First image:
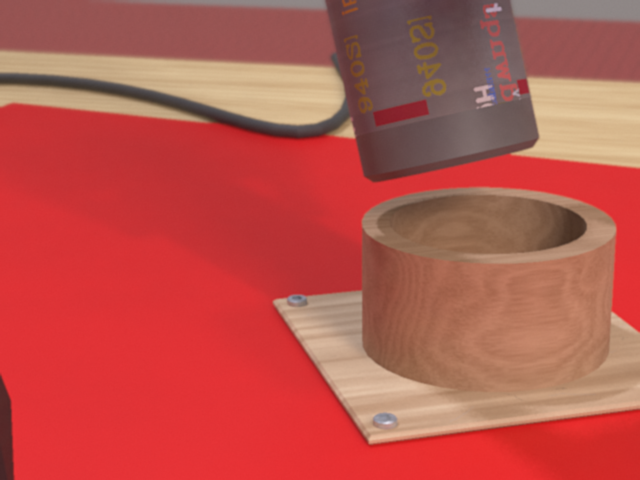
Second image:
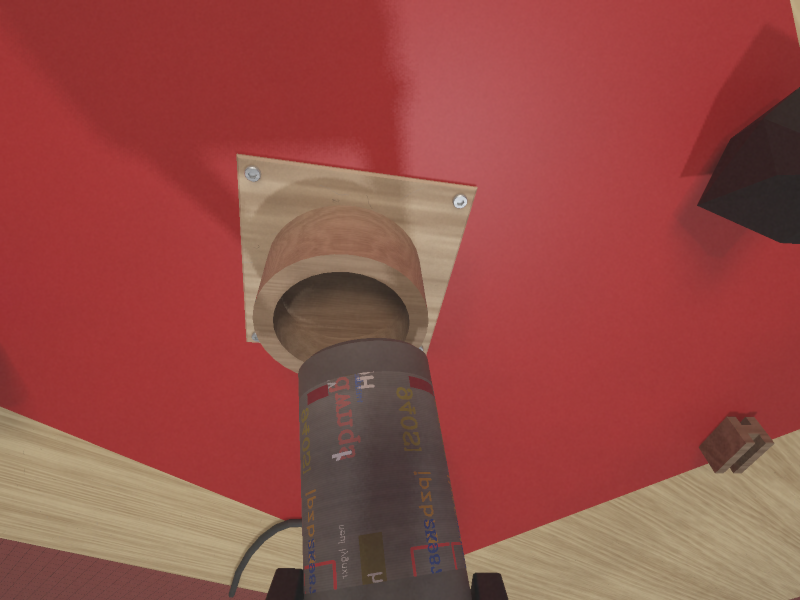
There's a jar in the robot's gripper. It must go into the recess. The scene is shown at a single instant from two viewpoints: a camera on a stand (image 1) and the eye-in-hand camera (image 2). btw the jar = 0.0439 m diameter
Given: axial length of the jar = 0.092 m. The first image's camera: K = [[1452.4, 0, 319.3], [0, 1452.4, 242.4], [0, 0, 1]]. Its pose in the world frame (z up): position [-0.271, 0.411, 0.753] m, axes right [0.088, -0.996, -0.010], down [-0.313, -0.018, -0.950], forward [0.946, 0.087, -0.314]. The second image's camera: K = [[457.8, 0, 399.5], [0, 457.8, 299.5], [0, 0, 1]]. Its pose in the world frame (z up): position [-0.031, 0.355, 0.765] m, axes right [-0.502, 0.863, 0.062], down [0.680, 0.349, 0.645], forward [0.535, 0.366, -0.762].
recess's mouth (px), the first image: (487, 222)
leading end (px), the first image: (452, 165)
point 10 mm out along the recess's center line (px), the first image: (488, 183)
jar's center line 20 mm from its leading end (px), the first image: (435, 84)
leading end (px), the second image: (363, 364)
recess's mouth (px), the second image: (342, 326)
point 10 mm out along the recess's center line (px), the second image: (341, 346)
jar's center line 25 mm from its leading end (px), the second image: (371, 437)
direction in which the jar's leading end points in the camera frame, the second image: [-0.14, -0.85, 0.51]
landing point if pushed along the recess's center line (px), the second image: (363, 335)
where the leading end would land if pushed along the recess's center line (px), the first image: (451, 221)
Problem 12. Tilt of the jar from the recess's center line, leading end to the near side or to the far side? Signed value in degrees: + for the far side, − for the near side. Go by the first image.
-14
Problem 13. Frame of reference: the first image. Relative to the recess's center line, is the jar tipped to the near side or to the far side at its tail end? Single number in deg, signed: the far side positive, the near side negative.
14
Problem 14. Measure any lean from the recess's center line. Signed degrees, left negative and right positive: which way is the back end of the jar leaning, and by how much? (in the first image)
-13°
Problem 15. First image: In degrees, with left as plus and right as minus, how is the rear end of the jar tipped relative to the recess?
+13°
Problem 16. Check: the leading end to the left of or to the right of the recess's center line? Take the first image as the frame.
left
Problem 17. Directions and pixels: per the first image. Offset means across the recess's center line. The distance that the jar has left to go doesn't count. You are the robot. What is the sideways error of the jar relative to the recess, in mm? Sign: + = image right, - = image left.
-8.9 mm
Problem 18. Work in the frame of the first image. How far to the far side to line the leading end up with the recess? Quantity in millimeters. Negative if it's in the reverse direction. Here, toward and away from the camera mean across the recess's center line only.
-0.4
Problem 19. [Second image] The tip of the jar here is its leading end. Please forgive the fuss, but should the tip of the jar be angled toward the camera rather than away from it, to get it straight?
No
